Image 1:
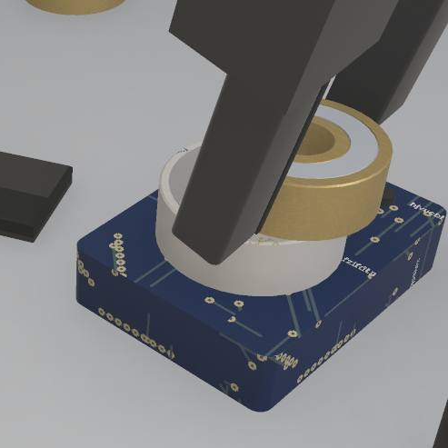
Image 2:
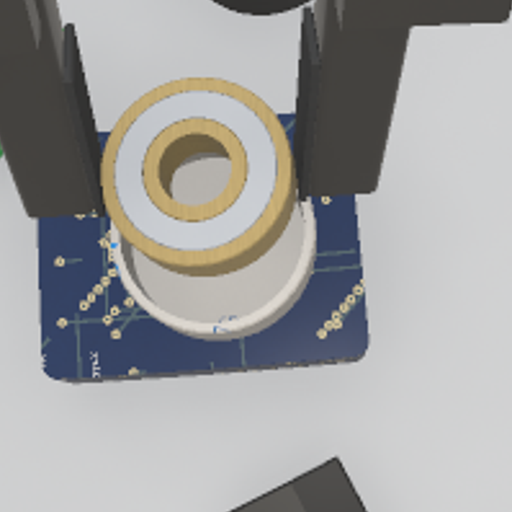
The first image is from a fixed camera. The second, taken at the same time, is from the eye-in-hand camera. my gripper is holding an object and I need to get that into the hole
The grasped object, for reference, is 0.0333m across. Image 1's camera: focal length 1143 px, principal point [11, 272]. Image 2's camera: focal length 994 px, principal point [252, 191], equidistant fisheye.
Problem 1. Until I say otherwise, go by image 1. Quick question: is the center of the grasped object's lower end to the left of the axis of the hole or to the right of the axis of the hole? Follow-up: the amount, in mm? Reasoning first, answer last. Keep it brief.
Leading end at [290, 189], hole at [255, 185]
Gap along the axis ≈ 2.4 mm
Pushed straight in, it lands at [288, 200]
Its miss has a component of 35.1 px to the right
Scale that way ≈ 5.27 px/mm
Offset = 35.1 / 5.27 = 6.7 mm
Answer: 6.7 mm right
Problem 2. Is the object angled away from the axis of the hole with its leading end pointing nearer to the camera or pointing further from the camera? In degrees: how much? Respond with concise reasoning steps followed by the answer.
Leading end at [290, 189]
10 mm back along its center line: [298, 144]
If it were straight, that would be at [297, 145]
The difference has a component of 0.9 px further from the camera
At about 2.88 px/mm, that's 0.9 / 2.88 = 0.3 mm
Its tail end leans asin(0.3 / 10) = 2° that way, so its leading end points nearer to the camera
Answer: 2° nearer
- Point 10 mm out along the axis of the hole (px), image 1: [261, 141]
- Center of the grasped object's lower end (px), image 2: [205, 185]
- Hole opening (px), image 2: [211, 229]
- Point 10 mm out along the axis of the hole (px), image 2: [204, 217]
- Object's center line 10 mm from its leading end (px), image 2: [196, 171]
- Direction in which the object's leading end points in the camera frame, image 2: [0.12, 0.24, 0.96]
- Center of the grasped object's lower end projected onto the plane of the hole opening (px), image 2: [207, 189]
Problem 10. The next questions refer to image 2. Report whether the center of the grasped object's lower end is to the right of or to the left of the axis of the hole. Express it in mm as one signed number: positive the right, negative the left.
-0.8
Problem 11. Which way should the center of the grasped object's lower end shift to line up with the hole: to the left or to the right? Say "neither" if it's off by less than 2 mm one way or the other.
neither
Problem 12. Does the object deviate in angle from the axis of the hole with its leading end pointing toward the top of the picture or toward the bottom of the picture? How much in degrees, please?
0°
